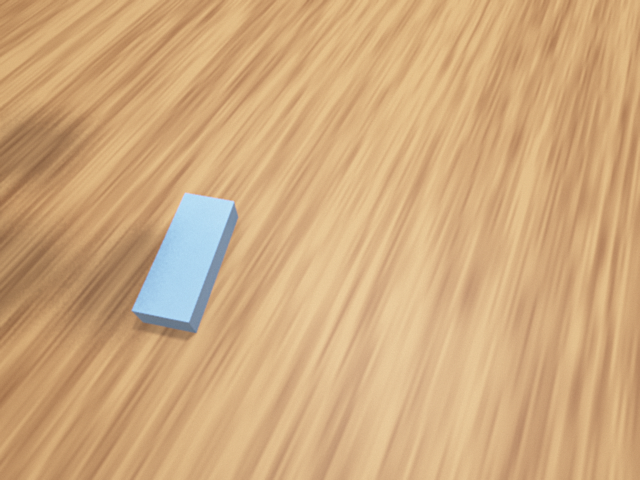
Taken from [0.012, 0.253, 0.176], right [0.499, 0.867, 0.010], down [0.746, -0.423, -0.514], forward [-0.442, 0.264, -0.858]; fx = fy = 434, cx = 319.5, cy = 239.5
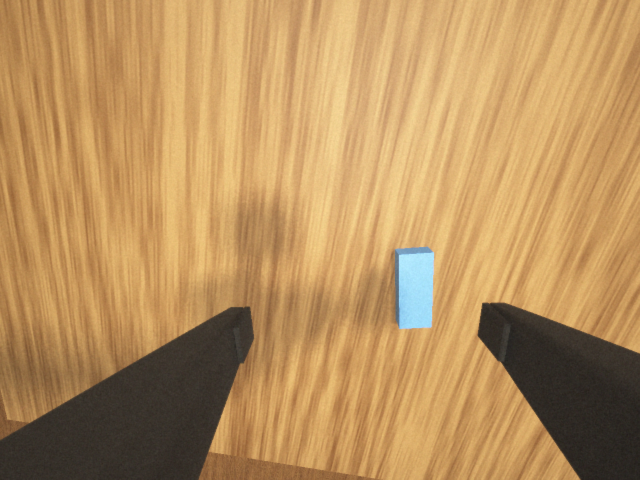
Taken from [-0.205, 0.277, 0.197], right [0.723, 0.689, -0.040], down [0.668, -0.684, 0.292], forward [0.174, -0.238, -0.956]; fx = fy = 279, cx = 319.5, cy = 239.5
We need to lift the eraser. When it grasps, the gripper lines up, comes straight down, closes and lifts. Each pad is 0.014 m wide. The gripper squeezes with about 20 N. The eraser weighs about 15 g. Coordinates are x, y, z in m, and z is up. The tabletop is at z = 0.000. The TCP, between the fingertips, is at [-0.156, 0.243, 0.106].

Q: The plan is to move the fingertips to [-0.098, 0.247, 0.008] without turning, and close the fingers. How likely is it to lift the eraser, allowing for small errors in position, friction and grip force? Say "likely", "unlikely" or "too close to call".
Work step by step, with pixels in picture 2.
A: Open fingertips: [350, 291] and [464, 289]
Their height above the table: 0.008 m
Way in: clear.
The fingers overlap it by 0.005 m from their tips.
Width at the pads: 0.023 m
Once gripped, the pads press on it head-on.
Weight: about 15 g
Center of mass: [413, 288], 0.001 m horizontally from the middle of where it's gripped
The pads can hold that.
Answer: likely

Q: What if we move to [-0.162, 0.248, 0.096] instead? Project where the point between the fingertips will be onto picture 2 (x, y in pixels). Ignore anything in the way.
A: [359, 288]

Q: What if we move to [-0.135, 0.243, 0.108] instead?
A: [402, 356]

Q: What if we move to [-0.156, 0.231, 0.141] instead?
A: [343, 424]

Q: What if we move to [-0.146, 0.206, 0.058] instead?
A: [319, 322]

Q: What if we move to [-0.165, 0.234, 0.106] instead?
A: [328, 321]

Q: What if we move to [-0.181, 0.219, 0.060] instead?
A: [287, 269]
